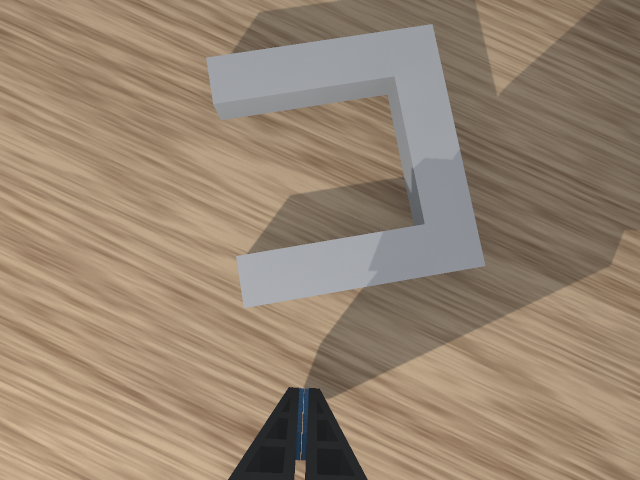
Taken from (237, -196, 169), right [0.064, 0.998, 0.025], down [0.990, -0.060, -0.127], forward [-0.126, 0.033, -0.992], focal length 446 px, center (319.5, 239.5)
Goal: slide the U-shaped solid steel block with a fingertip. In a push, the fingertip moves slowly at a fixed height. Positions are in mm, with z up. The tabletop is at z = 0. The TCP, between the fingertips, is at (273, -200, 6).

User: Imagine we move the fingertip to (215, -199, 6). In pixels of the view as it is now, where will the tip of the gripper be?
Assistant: (298, 238)

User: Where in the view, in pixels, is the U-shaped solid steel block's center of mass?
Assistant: (362, 162)

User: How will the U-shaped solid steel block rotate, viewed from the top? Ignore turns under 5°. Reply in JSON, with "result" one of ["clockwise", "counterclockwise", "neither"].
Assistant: {"result": "clockwise"}
